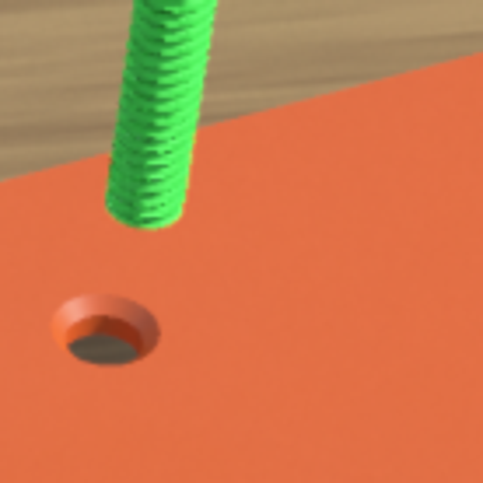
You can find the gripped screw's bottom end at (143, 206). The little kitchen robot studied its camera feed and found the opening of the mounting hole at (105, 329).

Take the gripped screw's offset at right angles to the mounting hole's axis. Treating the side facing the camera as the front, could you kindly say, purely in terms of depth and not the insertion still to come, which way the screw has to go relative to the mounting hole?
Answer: Toward the back

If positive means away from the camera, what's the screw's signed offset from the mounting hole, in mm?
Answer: -6 mm

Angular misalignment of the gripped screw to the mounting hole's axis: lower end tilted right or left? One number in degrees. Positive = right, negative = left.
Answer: 0

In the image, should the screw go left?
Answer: Yes

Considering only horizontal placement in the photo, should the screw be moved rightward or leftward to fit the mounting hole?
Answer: It should be moved leftward.

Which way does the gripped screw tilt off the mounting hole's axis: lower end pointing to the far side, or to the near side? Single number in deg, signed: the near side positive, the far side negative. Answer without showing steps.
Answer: 0

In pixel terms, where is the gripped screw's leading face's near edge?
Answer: (139, 231)

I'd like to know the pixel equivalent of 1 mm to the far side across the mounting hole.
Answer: 6.3

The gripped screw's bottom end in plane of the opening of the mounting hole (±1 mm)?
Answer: No

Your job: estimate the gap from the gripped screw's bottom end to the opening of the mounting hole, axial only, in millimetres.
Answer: 21 mm

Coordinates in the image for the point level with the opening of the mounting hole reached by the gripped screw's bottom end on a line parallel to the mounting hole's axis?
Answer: (118, 367)
